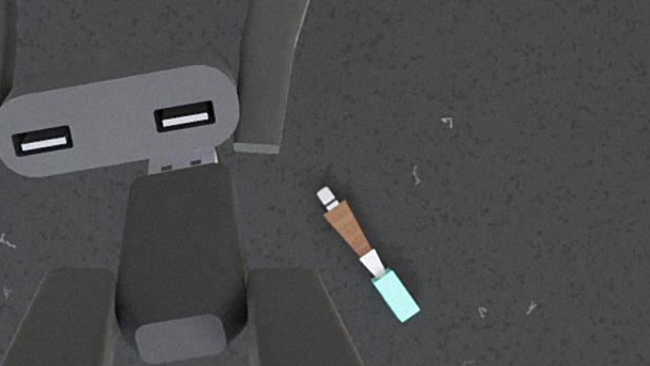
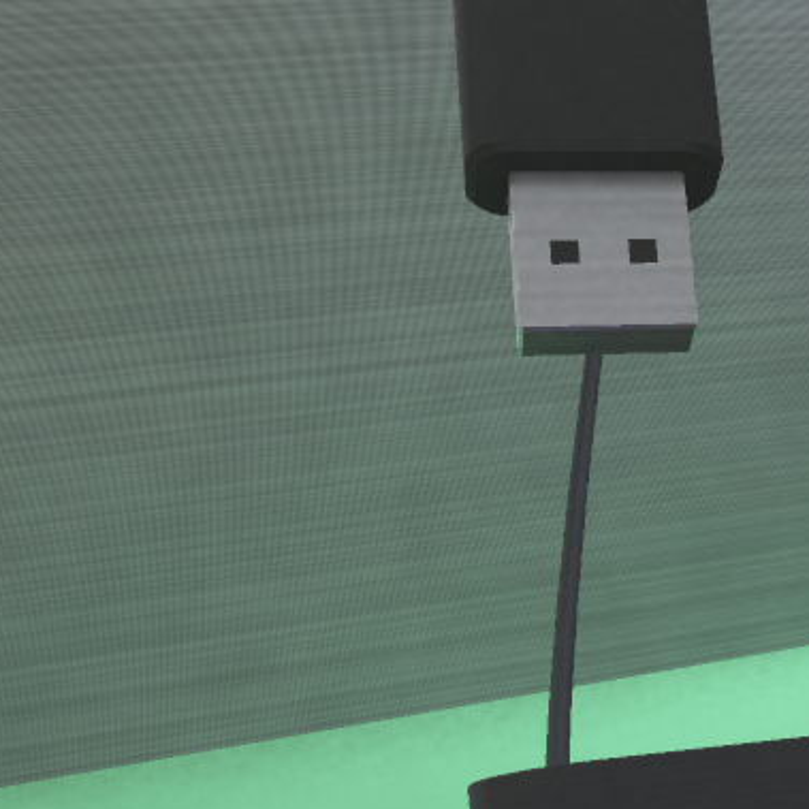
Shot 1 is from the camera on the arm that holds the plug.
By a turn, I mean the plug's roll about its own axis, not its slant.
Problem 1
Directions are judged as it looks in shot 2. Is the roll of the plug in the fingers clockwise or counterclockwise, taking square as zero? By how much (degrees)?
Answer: Clockwise, 12 degrees

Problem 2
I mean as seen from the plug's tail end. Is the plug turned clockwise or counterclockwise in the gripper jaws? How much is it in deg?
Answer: Counterclockwise, 12 degrees

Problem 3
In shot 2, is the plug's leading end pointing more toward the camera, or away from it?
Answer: Toward

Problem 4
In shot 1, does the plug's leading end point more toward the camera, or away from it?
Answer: Away

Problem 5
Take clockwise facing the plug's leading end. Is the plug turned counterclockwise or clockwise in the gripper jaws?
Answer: Clockwise

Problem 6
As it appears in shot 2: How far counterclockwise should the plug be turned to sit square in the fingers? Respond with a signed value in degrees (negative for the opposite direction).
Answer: +12
